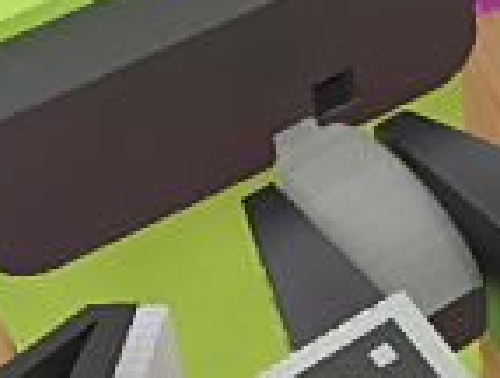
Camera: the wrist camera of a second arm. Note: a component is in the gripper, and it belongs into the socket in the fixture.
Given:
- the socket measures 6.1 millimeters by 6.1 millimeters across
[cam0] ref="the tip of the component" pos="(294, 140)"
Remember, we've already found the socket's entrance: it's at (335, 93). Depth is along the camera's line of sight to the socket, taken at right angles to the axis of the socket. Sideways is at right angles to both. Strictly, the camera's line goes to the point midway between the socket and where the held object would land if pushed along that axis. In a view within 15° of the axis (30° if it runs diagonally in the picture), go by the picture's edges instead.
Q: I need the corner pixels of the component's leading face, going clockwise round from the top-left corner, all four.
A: (272, 136), (310, 115), (316, 144), (278, 164)
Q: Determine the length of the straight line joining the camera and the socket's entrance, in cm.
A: 18.0 cm
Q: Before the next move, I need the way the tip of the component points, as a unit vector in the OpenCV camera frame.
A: [-0.55, -0.65, 0.52]
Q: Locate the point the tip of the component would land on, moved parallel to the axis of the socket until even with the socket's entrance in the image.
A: (272, 108)
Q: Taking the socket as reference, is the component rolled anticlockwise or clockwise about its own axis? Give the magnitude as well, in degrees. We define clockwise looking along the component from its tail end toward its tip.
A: Hard to tell from this view: probably between 11° clockwise and 20° anticlockwise. A closer look or another angle would help.
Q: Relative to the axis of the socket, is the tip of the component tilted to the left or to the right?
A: Left
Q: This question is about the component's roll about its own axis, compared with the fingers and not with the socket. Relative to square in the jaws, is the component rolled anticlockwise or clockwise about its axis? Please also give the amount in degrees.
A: Hard to tell from this view: somewhere between 11° clockwise and 20° anticlockwise. A closer look or another angle would help.
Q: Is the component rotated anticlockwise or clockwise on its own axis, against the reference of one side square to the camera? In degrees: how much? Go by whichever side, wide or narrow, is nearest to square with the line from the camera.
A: Unclear from this view: somewhere between 33° clockwise and 3° clockwise. A closer look or another angle would help.
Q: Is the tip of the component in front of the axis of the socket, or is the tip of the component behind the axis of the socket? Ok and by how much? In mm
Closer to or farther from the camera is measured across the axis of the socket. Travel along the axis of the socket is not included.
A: 5 mm in front
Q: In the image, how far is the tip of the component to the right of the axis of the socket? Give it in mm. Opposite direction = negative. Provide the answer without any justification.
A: -8
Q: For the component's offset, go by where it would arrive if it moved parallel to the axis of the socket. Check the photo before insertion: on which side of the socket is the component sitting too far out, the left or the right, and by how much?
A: The left, 8 mm
